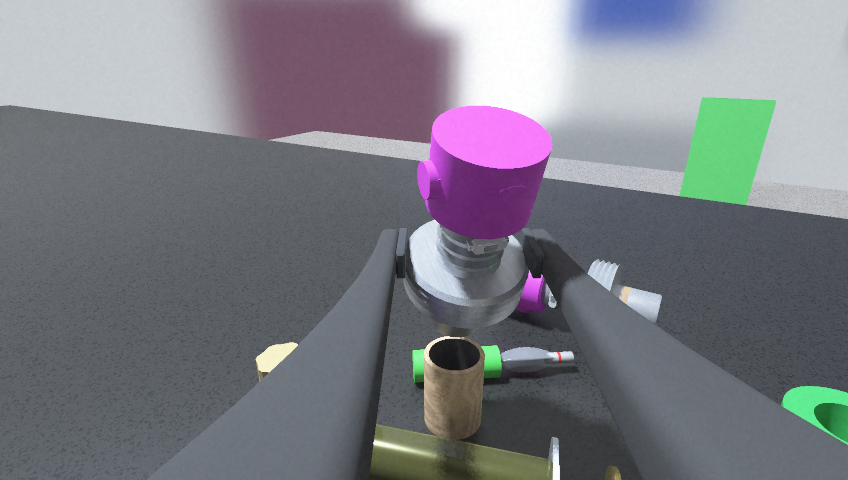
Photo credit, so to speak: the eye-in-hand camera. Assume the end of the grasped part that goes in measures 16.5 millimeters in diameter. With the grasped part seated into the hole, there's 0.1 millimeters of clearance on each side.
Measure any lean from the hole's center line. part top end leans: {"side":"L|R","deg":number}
{"side":"R","deg":6}
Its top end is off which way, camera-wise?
Toward the camera.
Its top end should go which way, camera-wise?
Away from the camera.
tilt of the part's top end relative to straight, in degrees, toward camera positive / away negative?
+20°
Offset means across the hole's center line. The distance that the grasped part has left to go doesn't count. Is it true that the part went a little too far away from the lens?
Yes
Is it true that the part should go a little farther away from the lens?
No
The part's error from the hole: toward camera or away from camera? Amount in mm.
Away from camera, 2.4 mm.
